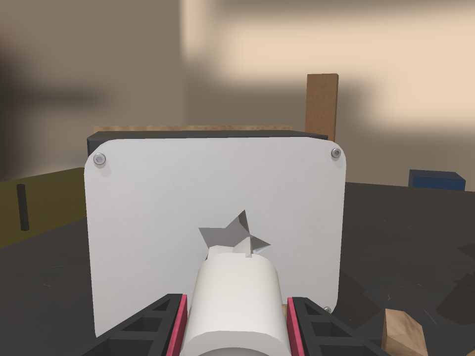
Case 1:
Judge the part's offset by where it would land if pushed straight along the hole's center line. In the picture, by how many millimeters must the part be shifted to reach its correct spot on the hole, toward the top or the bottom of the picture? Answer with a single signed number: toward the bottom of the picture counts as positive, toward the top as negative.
-3 mm
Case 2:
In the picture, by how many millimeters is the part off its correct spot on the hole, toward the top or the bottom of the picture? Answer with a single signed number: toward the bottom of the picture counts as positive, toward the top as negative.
+3 mm
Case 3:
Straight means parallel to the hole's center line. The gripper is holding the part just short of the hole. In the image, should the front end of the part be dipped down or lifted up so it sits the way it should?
down
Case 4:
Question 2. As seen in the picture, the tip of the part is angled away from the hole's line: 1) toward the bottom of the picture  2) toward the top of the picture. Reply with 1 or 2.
2
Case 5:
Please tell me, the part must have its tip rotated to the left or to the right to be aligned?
To the left.
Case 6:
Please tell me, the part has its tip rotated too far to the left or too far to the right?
Too far to the right.
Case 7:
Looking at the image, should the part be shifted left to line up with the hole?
Yes
